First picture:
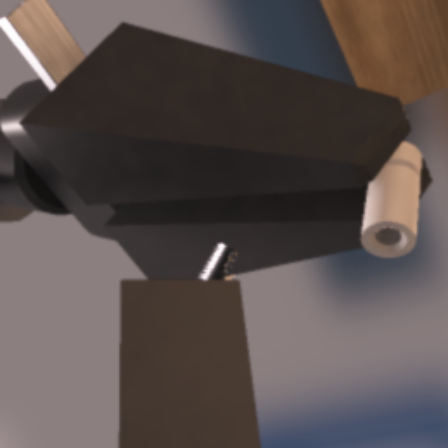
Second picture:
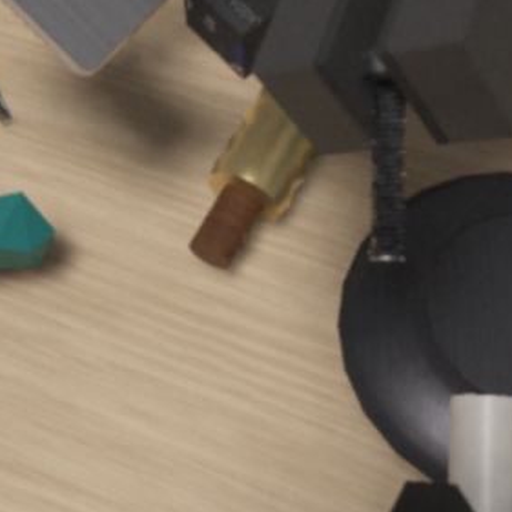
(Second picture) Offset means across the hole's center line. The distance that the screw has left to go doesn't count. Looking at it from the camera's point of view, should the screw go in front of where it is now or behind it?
behind

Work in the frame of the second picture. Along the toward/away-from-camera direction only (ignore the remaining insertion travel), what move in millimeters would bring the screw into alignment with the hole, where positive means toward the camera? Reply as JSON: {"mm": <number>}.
{"mm": -22.7}

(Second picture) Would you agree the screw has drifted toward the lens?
Yes

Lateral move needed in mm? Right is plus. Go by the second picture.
11.8 mm

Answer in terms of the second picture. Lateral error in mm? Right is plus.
-11.8 mm

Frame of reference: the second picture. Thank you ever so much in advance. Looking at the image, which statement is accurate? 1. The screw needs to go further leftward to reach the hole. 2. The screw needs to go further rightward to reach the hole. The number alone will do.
2

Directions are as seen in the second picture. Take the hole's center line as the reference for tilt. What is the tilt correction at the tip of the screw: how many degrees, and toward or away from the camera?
10° toward the camera

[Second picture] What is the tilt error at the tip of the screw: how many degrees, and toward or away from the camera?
10° away from the camera
